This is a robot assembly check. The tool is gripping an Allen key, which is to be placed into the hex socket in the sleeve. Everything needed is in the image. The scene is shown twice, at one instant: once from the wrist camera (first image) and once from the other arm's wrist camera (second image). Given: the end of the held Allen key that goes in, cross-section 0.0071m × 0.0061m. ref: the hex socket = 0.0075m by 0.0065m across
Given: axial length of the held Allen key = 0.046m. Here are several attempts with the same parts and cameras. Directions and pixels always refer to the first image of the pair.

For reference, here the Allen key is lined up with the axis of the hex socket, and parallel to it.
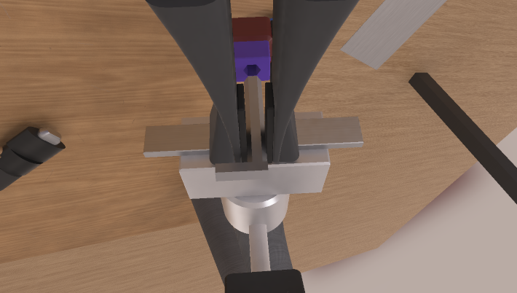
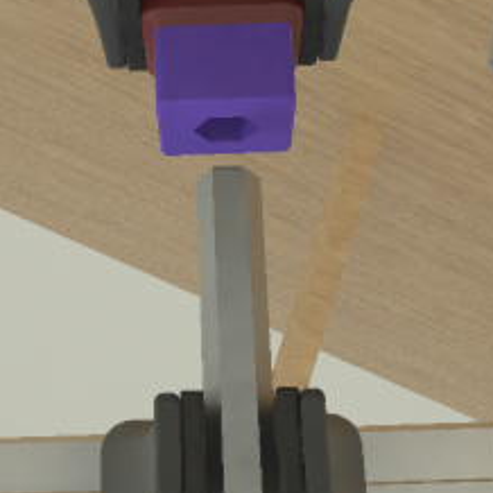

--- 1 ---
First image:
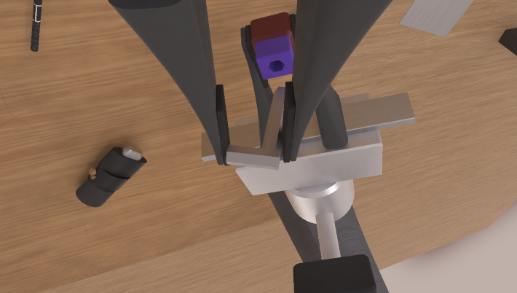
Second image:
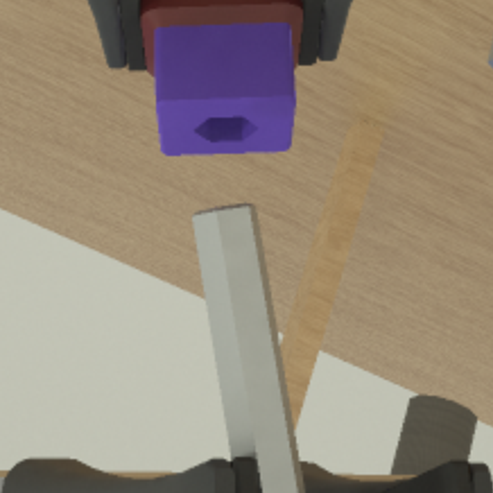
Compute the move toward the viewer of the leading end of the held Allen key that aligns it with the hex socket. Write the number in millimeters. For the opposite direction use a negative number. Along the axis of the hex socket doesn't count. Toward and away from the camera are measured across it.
4.5
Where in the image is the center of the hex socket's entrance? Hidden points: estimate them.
(276, 66)

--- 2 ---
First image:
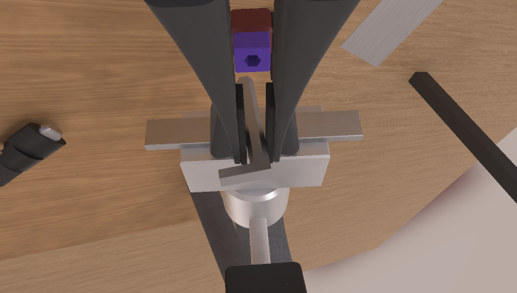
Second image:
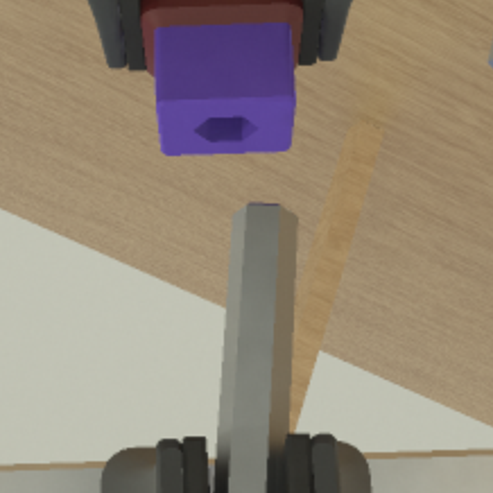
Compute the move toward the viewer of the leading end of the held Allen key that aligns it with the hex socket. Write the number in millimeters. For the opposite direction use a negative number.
0.7
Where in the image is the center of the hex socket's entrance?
(252, 60)

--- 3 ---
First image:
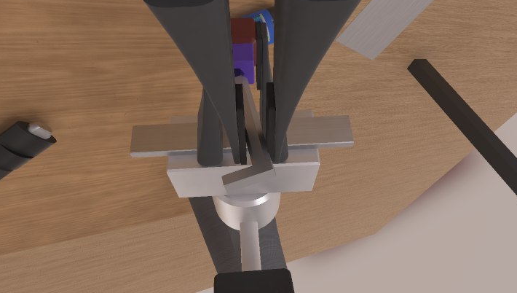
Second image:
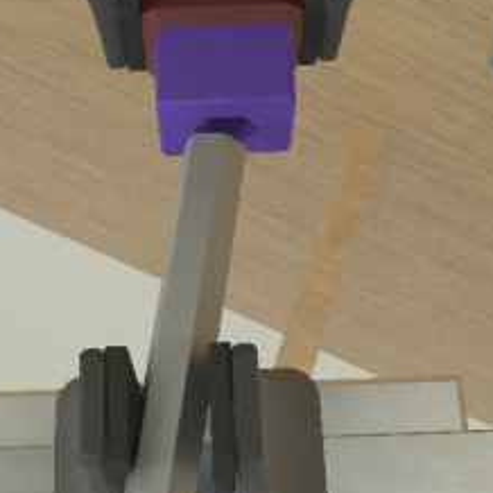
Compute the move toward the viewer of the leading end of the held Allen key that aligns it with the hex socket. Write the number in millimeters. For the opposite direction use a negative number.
1.3
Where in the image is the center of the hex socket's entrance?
(235, 74)

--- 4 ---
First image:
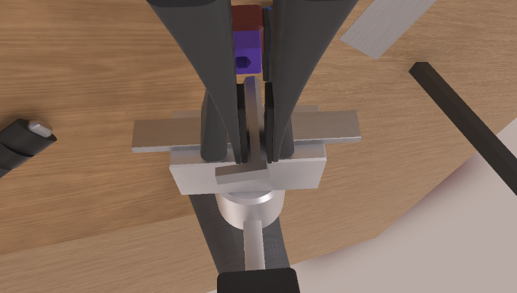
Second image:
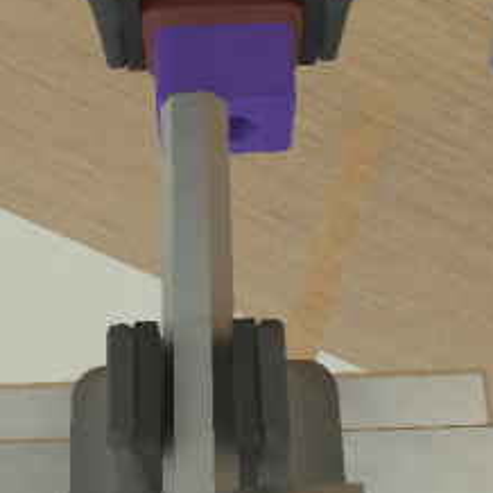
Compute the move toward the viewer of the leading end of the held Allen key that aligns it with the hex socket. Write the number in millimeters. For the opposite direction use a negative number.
9.7
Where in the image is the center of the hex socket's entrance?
(241, 62)

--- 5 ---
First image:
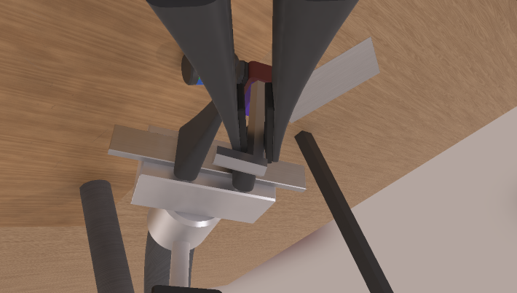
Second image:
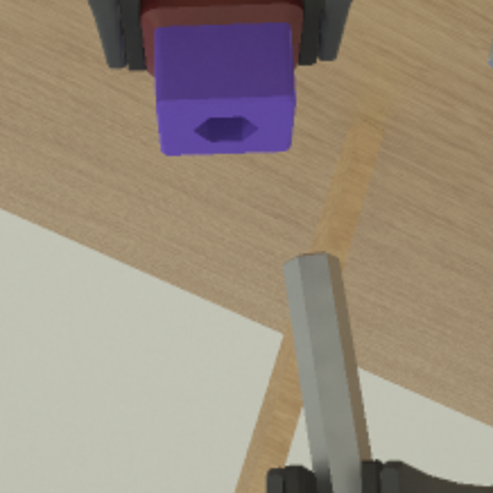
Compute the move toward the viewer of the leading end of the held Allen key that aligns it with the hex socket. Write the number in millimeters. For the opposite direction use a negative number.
-23.9
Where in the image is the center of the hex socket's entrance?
(261, 109)
